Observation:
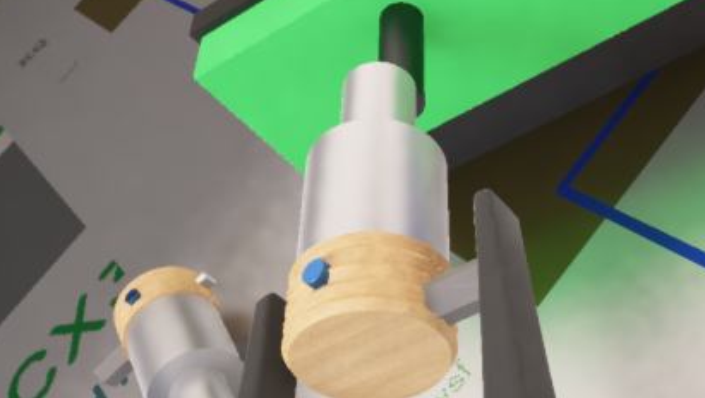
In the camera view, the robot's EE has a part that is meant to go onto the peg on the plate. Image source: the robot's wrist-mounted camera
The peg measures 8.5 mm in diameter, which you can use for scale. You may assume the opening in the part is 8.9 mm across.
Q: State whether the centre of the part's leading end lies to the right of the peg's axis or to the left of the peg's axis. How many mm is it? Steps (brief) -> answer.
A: Leading end at (379, 89), peg at (400, 104)
Gap along the axis ≈ 0.2 mm
Pushed straight on, it lands at (379, 88)
Its miss has a component of 21.6 px to the left
Scale that way ≈ 5.8 px/mm
Offset = 21.6 / 5.8 = 3.7 mm
=> 3.7 mm left
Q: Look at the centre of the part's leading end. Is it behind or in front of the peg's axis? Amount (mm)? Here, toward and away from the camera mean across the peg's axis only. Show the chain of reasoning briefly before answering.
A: Leading end at (379, 89), peg at (400, 104)
Gap along the axis ≈ 0.2 mm
Pushed straight on, it lands at (379, 88)
Its miss has a component of 15.6 px toward the viewer
Scale that way ≈ 4.32 px/mm
Offset = 15.6 / 4.32 = 3.6 mm
=> 3.6 mm in front
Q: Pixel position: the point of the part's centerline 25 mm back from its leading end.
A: (375, 195)
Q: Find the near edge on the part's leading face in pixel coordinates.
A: (379, 60)
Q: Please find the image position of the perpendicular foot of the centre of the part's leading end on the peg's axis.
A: (400, 105)
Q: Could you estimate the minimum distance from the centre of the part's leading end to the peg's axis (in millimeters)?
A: 5.2
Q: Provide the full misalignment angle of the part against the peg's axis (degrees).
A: 0
